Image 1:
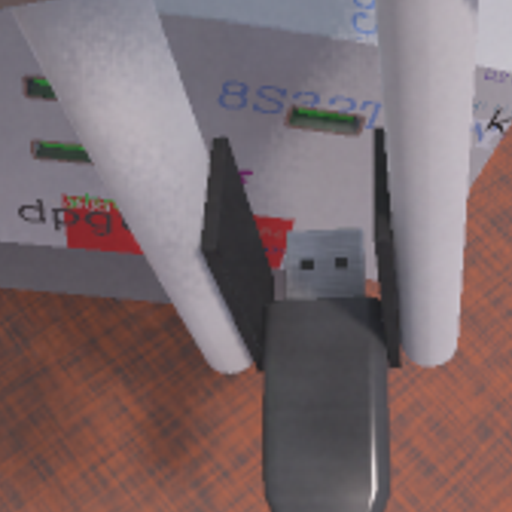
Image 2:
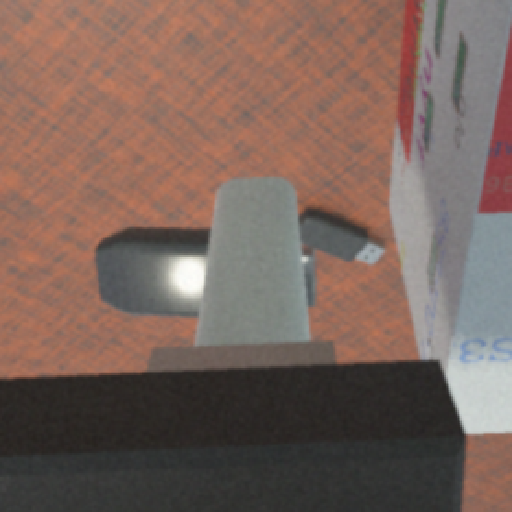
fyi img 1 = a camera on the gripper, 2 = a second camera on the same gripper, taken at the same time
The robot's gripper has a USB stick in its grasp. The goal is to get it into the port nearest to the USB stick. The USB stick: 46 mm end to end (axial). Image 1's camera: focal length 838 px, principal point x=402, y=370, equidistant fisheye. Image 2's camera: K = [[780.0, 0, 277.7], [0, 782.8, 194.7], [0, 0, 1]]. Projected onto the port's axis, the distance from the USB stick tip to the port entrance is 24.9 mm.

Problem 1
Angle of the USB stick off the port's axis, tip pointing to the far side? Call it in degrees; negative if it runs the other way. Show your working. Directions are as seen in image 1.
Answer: If it were straight, the USB stick would be seen about 58° from end-on
It's seen about 67° from end-on
Its rear end leans 67 - 58 = 9° to the far side, so its tip points to the near side
Answer: -9
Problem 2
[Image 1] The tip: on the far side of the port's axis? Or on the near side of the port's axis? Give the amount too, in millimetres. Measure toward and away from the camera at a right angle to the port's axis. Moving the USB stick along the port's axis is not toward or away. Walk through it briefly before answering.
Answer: Image 1: tip at x=325, y=234, port at x=325, y=121
Image 2: tip at x=315, y=276, port at x=433, y=263
Let g be the gap along the axis, d the offset away from image 1's camera, and s the offset to the right in image 1
s ≈ 0.7 mm
In image 1 it looks 17.7 mm out along the axis: 0.77 g + 0.64 d = 17.7
In image 2 it looks 24.1 mm out along the axis: 0.98 g + 0.16 d + 0.11 s = 24.1
Solving: g = 24.9 mm, d = -2.3 mm
Answer: 2.3 mm to the near side
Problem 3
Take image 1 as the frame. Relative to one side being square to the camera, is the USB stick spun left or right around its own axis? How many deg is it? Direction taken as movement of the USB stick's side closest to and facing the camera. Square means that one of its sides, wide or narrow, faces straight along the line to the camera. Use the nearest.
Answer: 6° left
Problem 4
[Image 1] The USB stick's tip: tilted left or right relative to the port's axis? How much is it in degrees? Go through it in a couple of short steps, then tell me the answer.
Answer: Tip at x=325, y=234
30 mm back along its center line: x=327, y=425
If it were straight, that would be at x=322, y=416
The difference has a component of 4.6 px right
At about 6.92 px/mm, that's 4.6 / 6.92 = 0.7 mm
Its rear end leans asin(0.7 / 30) = 1° that way, so its tip points left
Answer: 1° left
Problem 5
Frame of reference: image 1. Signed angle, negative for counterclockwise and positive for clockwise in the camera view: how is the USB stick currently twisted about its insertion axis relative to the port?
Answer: -18°
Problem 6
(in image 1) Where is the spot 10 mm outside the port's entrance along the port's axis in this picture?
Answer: x=323, y=166
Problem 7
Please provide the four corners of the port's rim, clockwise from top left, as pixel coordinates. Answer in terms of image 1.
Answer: x=293, y=107, x=362, y=117, x=355, y=134, x=288, y=124
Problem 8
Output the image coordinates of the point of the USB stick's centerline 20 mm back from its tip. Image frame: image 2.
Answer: x=221, y=273
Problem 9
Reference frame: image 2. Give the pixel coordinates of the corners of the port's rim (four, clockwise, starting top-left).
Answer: x=433, y=234, x=438, y=250, x=432, y=291, x=428, y=274
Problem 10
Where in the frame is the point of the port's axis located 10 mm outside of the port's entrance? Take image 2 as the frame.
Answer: x=385, y=265
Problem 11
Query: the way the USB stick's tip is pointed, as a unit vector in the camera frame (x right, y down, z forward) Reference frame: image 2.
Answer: [0.99, 0.02, -0.15]
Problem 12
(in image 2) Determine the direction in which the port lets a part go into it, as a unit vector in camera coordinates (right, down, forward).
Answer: [1.00, -0.04, 0.00]
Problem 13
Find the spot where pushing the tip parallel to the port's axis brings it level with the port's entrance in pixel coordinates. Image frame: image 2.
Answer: x=434, y=271
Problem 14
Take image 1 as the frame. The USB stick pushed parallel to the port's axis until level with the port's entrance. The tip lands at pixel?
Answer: x=329, y=113
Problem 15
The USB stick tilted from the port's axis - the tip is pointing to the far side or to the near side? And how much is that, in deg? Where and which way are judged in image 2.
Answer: 8° to the near side
